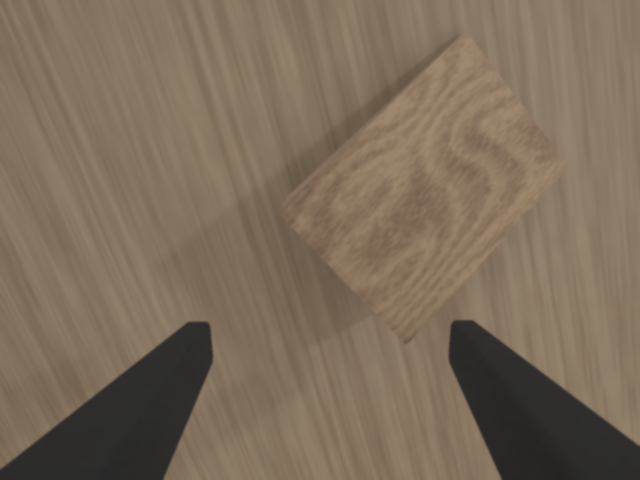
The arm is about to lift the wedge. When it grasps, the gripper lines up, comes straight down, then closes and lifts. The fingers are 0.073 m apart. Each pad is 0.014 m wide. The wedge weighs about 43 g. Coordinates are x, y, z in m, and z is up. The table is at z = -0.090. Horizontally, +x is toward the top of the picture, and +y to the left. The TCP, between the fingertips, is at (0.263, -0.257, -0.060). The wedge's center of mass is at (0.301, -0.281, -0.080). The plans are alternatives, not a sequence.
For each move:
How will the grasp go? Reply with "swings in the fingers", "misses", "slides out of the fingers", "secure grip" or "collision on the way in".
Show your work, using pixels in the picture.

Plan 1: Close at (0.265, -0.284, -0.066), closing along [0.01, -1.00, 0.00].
Open fingertips: (302, 326) and (530, 325)
Their height above the table: 0.024 m
Way in: clear.
The fingers overlap it by 0.006 m from their tips.
They meet a corner or a slope.
That's too steep for friction to hold.
Answer: slides out of the fingers

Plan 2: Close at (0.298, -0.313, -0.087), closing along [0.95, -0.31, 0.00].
Open fingertips: (451, 304) and (539, 106)
Their height above the table: 0.003 m
Way in: clear.
The fingers overlap it by 0.018 m from their tips.
They meet a corner or a slope.
That's too steep for friction to hold.
Answer: slides out of the fingers
